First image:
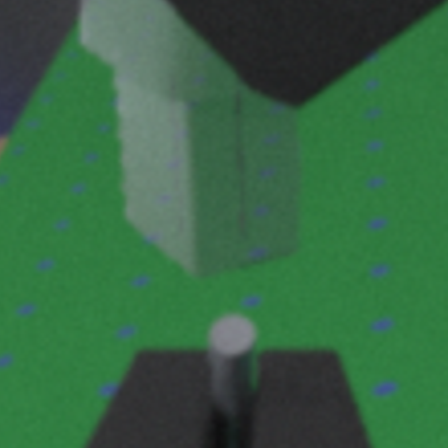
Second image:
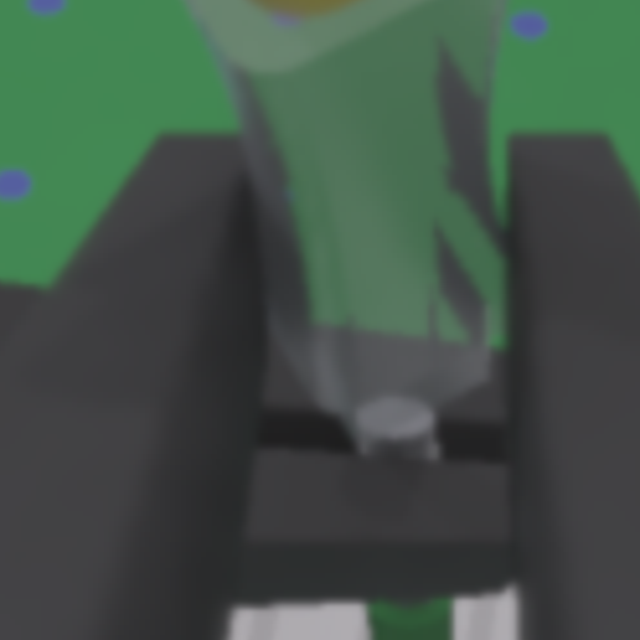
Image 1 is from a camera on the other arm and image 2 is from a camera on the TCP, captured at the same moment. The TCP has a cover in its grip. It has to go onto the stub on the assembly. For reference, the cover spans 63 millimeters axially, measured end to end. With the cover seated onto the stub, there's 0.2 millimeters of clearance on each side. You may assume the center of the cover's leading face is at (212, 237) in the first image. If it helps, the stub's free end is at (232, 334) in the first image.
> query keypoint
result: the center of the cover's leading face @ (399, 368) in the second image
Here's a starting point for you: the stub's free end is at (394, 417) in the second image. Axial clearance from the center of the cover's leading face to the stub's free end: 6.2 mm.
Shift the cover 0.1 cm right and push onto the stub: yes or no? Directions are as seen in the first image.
No. Roll the cover 29.7 deg clockwise, as seen from its back end. Then make that move, and slide it straight on.
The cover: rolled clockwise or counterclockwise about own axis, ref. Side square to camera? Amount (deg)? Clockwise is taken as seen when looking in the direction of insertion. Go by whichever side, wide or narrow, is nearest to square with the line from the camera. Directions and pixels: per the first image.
26.6 deg counterclockwise
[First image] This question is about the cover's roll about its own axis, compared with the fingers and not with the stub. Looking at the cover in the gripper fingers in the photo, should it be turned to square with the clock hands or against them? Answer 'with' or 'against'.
with
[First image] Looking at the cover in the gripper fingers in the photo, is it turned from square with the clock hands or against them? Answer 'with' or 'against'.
against
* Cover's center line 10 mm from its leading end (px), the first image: (204, 73)
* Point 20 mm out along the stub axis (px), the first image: (226, 5)
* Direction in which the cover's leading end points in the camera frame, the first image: [0.02, 0.83, 0.56]
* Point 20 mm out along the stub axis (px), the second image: (385, 302)
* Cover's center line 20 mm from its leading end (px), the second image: (380, 233)
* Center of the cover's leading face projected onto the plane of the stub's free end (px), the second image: (401, 401)
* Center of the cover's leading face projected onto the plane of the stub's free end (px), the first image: (214, 331)
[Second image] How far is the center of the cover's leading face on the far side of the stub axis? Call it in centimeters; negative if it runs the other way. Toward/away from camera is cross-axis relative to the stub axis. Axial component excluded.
0.1
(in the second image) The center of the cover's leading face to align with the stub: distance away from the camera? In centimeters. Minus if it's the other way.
-0.1
